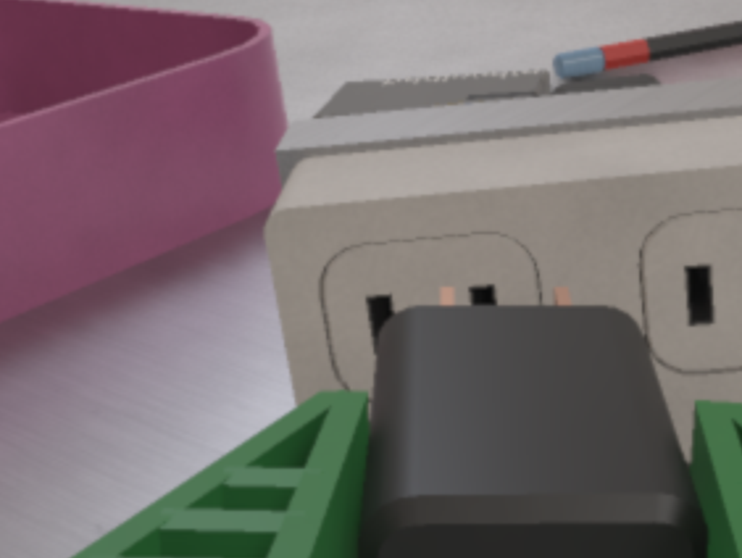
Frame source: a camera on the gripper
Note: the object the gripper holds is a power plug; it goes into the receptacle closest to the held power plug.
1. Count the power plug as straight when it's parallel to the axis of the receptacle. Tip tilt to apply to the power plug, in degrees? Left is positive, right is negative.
-4°

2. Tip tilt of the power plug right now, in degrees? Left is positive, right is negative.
+4°

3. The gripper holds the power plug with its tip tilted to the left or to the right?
The tip is tilted to the left.

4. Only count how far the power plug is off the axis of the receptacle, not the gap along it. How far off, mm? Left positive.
-8.0 mm

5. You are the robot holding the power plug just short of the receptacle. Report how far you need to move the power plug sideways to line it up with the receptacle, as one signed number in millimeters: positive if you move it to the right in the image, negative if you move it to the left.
-8.0 mm

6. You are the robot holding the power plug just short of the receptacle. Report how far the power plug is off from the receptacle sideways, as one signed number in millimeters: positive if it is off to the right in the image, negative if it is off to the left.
+8.0 mm

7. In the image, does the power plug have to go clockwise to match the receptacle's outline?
No.

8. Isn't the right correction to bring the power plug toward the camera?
No

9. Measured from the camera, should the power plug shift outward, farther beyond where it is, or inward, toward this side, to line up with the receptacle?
Outward

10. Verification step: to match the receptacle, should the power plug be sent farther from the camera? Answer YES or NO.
YES

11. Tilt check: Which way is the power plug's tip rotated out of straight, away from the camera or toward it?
The tip is rotated 2° away from the camera.

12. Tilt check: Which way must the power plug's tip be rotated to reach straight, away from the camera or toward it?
The tip must be rotated 2° toward the camera.
